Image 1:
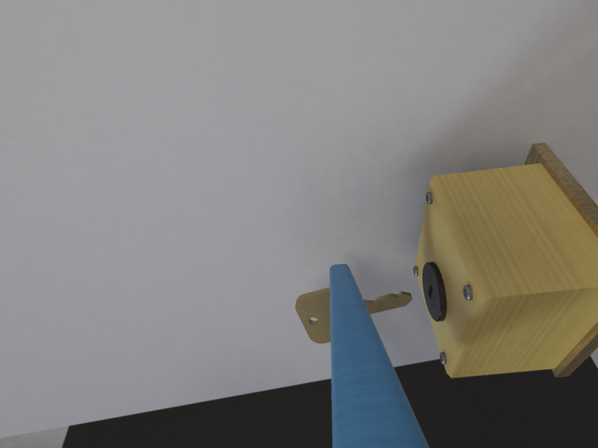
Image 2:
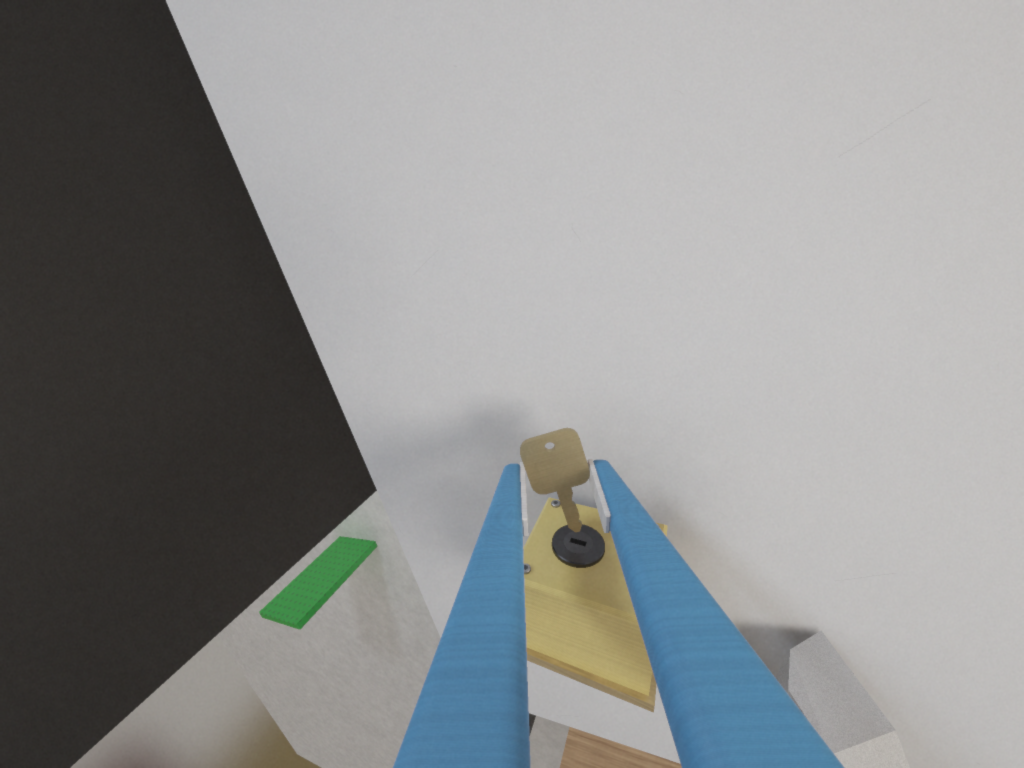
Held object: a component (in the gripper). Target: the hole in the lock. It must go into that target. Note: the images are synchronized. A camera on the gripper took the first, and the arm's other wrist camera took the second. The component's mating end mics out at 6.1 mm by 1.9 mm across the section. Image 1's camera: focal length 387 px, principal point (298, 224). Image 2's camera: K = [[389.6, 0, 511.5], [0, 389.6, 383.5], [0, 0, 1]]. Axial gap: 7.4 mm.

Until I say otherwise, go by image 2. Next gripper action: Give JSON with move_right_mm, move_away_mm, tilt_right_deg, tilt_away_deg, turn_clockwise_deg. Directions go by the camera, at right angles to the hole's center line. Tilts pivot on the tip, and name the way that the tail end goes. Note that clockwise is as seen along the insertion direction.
{"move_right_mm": 0.3, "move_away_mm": 1.0, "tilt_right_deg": 16, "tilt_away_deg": -6, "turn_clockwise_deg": 23}
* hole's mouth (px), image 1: (430, 291)
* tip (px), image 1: (411, 296)
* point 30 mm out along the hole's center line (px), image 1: (350, 299)
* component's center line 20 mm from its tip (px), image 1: (360, 308)
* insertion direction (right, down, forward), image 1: [0.99, -0.11, -0.05]
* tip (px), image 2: (577, 530)
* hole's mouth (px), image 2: (578, 542)
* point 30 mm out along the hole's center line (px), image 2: (579, 484)
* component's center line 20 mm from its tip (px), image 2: (563, 488)
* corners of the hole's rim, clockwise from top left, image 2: (571, 537), (586, 541), (585, 546), (569, 542)
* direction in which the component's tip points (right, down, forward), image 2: [0.31, 0.92, 0.25]
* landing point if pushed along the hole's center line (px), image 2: (577, 543)
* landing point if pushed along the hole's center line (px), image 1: (431, 294)
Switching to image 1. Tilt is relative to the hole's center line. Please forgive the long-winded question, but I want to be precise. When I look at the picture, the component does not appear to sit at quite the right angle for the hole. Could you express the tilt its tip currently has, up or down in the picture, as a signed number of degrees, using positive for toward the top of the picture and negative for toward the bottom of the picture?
+7.4°
